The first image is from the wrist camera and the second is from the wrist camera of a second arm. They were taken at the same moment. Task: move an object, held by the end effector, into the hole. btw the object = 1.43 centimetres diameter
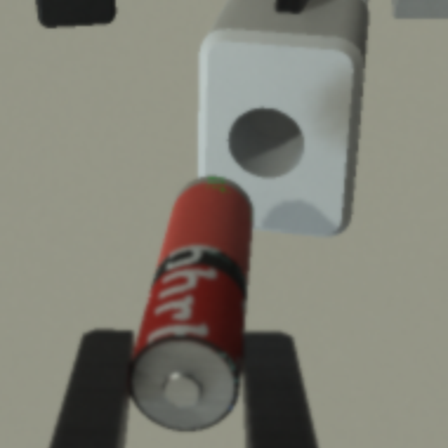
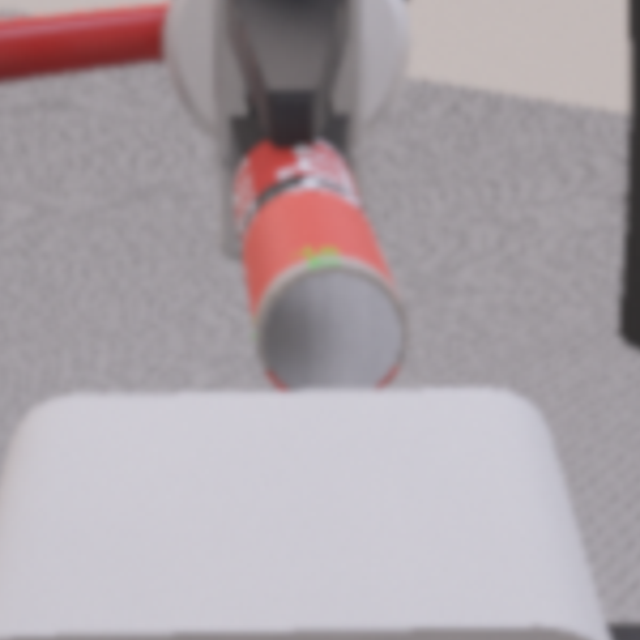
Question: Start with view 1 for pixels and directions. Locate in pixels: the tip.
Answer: (213, 212)
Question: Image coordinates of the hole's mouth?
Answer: (266, 143)
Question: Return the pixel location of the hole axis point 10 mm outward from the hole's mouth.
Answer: (259, 166)
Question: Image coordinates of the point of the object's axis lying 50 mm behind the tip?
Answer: (183, 385)
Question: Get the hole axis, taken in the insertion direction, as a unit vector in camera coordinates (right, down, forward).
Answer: [0.18, -0.35, 0.92]
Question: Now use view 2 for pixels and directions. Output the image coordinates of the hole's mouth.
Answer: (292, 529)
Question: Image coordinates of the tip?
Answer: (332, 339)
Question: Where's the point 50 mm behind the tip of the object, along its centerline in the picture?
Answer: (292, 192)
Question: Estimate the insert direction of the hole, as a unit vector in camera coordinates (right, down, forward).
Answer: [0.01, 0.39, -0.92]
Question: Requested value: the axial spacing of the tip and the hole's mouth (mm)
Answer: 21.9 mm
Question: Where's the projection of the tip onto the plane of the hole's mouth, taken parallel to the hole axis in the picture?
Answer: (340, 461)
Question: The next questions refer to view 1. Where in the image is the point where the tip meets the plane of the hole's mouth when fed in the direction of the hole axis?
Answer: (233, 158)
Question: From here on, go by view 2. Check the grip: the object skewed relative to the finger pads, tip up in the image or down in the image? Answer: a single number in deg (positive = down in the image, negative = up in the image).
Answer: 5
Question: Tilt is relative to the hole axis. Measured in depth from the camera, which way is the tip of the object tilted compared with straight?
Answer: Toward the camera
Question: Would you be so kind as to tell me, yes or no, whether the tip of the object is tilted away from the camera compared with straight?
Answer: No
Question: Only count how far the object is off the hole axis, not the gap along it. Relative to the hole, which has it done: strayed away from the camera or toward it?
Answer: toward
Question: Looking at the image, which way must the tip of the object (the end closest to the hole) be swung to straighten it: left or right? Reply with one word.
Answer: left
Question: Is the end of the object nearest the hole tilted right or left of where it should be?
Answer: right
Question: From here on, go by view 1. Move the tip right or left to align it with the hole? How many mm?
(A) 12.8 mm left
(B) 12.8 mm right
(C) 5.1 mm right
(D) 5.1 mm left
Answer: C
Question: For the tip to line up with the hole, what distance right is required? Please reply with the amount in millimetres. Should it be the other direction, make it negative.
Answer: 5.1
